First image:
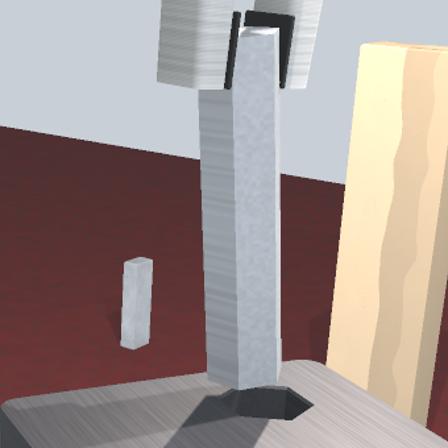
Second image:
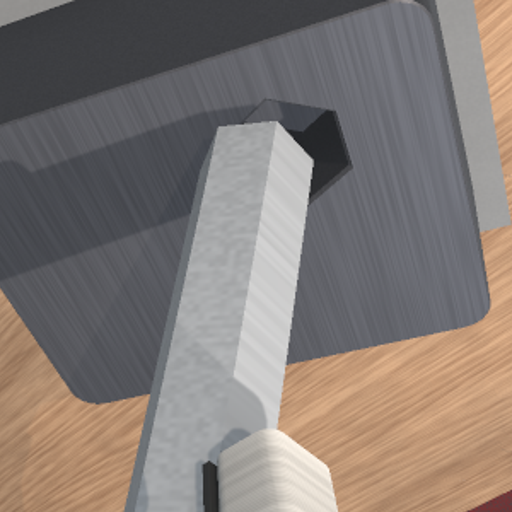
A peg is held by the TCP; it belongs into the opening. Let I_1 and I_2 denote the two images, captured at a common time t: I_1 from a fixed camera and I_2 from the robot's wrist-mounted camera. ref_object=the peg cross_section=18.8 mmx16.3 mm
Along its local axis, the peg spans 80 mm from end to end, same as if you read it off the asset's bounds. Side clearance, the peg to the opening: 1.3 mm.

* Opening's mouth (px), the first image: (265, 401)
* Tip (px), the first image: (244, 373)
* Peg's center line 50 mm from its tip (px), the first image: (240, 168)
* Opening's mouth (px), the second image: (285, 156)
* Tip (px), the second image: (256, 165)
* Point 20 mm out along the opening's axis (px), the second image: (285, 236)
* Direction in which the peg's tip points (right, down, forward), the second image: [0.16, -0.82, 0.55]
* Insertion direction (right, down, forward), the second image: [0.07, -0.81, 0.58]
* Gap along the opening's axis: 6.0 mm
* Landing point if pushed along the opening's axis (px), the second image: (256, 143)
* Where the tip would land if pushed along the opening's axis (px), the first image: (242, 396)
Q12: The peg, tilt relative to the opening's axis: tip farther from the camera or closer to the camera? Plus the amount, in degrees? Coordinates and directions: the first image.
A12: Farther, 3 degrees
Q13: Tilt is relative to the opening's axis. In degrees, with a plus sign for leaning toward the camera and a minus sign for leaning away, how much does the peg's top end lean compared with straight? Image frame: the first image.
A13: +3°
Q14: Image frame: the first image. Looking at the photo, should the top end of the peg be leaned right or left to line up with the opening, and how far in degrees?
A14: Right, 5°
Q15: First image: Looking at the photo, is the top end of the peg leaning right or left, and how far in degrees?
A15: Left, 5°
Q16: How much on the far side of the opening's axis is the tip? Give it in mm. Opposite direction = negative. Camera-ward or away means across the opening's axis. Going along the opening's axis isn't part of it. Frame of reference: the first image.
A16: 1.4
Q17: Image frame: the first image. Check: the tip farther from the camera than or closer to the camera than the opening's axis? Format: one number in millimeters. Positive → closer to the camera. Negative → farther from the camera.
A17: -1.4
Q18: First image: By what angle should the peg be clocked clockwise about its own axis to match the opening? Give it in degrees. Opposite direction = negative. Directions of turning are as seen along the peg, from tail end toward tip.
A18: 22
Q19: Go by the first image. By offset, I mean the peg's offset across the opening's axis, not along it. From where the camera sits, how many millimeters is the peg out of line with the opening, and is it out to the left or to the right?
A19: 5.4 mm, to the left
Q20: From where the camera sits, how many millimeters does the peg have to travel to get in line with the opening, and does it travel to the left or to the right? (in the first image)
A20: 5.4 mm, to the right
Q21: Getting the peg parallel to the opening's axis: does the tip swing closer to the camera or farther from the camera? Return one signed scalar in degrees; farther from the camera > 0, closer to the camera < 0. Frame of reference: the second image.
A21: 2
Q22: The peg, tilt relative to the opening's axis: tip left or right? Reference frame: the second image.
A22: Right
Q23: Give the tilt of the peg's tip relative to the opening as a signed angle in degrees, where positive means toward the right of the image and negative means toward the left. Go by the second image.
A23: +6°
